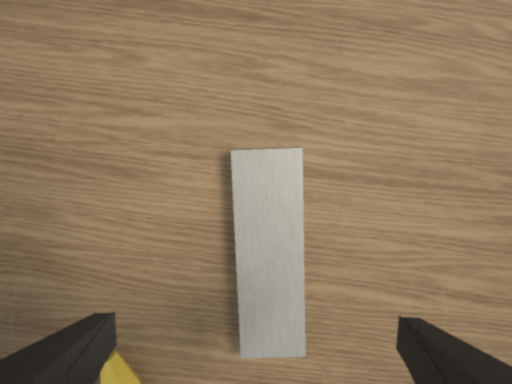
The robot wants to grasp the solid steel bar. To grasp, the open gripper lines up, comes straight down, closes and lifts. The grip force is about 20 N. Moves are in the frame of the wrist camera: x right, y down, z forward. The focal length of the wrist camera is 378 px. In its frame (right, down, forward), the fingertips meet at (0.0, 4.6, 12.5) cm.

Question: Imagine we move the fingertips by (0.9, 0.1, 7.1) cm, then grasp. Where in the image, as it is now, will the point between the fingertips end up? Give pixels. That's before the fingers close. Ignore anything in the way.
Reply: (273, 281)

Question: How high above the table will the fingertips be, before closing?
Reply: 2.5 cm

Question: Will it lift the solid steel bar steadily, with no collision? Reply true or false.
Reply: false

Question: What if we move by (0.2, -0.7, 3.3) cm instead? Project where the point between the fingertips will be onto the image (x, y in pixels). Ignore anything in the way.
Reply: (261, 285)

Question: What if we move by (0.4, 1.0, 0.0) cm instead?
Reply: (268, 361)
